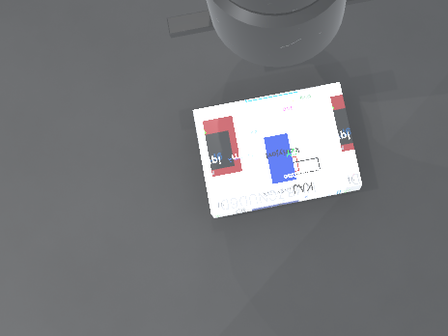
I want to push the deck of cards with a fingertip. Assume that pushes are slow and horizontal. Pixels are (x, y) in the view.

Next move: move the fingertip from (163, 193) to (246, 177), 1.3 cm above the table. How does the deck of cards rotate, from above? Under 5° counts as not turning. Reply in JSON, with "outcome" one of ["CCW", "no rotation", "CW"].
{"outcome": "CCW"}
